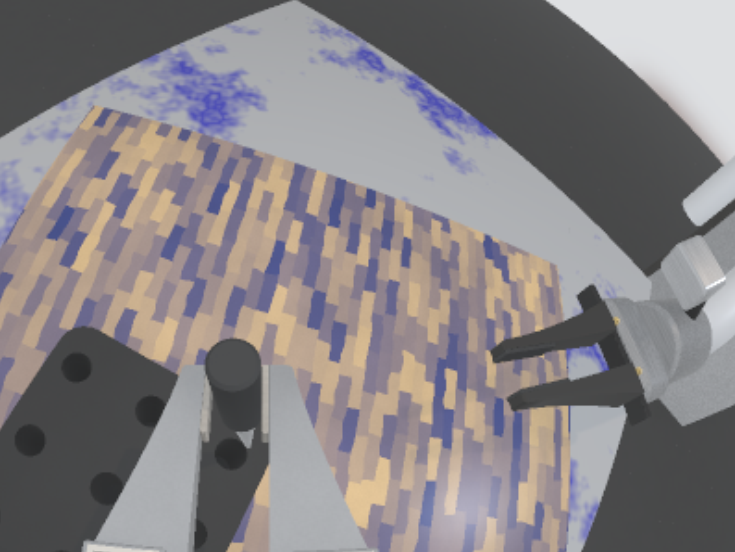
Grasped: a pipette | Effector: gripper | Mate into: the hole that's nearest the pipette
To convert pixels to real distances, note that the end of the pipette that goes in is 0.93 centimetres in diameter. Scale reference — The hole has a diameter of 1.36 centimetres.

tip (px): (248,446)
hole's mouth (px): (231,454)
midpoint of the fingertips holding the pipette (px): (238,370)
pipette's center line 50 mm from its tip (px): (241,412)
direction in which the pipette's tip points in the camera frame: [0.00, 0.49, 0.87]
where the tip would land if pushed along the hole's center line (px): (243,451)
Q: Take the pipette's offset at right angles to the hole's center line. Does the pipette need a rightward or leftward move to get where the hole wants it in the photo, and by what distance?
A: Leftward, 5 mm
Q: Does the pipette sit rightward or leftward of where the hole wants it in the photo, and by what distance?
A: Rightward, 5 mm
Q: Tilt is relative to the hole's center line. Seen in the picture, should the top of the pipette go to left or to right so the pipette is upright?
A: right
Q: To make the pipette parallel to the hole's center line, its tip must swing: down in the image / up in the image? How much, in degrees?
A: up, 1 deg
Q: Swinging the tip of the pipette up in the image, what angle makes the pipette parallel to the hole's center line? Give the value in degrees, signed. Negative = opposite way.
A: 1
